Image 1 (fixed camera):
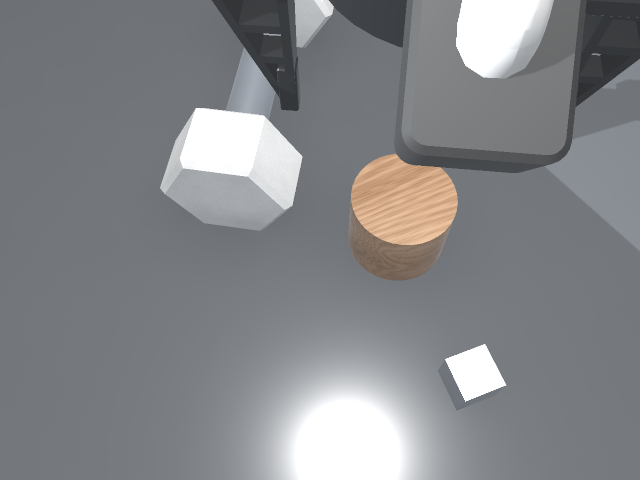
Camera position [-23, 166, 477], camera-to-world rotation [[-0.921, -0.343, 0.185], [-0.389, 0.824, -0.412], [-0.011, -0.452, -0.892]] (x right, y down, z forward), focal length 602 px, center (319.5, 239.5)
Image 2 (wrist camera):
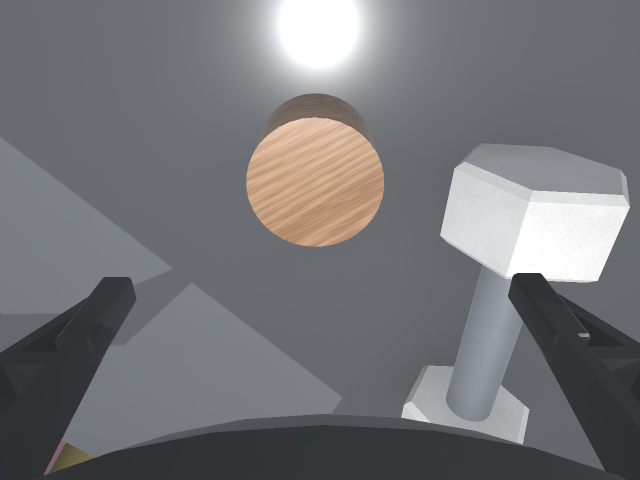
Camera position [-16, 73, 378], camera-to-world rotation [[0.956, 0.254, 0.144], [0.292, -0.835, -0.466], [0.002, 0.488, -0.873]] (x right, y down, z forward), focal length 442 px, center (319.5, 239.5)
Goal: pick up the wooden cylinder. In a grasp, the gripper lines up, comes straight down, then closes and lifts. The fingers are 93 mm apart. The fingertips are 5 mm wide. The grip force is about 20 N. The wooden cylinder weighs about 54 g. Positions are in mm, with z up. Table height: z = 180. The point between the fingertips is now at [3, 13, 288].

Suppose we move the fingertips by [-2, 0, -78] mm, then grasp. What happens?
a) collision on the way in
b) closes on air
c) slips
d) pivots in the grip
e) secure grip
e

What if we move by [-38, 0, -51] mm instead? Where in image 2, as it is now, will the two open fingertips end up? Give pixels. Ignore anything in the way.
[74, 173] and [351, 171]

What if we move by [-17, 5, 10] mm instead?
[43, 277] and [470, 273]

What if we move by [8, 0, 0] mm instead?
[168, 296] and [538, 293]

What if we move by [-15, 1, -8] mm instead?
[89, 253] and [449, 250]
